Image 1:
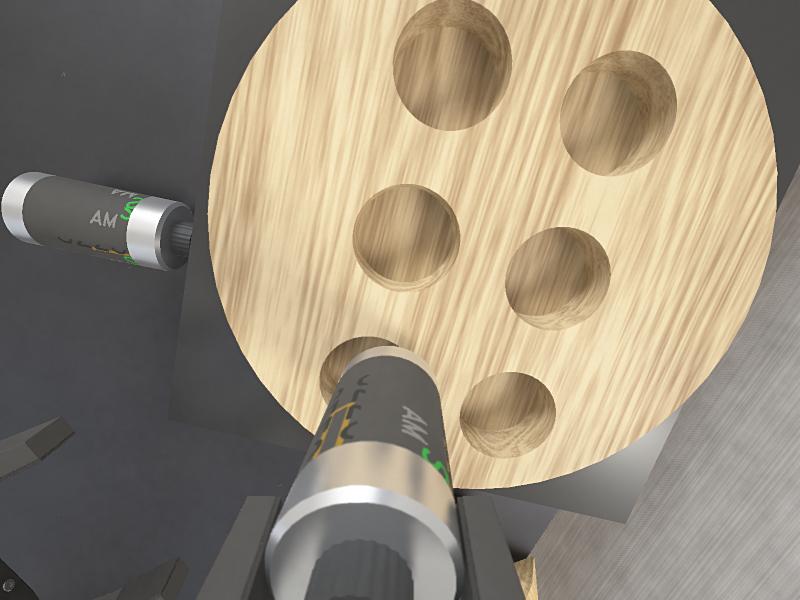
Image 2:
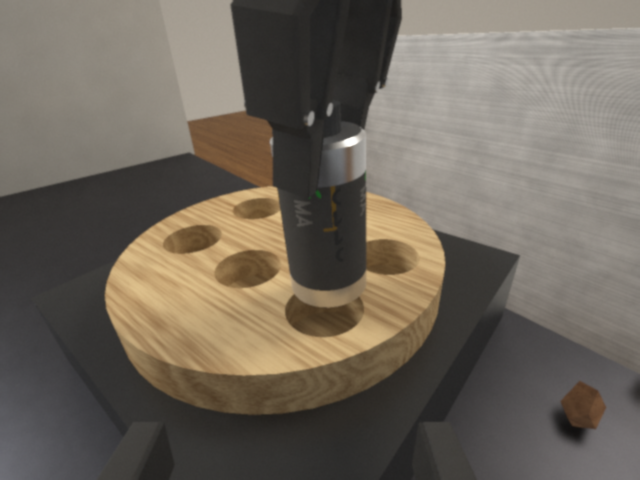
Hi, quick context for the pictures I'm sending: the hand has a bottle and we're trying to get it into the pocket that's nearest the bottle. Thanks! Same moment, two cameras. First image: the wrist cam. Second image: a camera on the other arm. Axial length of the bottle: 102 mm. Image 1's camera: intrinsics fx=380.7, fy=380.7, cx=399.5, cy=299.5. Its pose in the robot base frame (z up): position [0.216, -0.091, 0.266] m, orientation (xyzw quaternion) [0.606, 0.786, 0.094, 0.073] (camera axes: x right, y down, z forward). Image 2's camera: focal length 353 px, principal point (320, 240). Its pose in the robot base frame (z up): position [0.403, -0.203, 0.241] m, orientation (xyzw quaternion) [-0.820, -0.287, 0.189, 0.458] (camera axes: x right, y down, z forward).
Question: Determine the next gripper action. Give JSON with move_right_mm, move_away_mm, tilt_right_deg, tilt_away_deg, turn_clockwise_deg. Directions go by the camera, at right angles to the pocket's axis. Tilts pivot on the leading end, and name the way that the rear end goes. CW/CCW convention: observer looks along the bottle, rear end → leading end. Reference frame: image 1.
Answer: {"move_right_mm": -9.6, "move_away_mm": 2.1, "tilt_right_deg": 2, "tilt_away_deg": 1, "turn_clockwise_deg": 0}
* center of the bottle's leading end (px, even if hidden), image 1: (388, 391)
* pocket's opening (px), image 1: (368, 382)
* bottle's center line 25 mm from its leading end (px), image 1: (384, 421)
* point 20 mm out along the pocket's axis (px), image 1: (364, 404)
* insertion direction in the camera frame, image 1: [0.00, -0.24, 0.97]
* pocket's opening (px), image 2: (324, 307)
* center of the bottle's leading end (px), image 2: (329, 283)
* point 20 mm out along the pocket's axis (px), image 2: (322, 280)
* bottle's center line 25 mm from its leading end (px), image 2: (326, 249)
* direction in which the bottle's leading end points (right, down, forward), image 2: [0.07, 0.84, 0.53]
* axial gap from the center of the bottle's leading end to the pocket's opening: 10 mm
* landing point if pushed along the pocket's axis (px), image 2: (329, 297)
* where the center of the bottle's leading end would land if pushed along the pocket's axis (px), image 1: (389, 381)
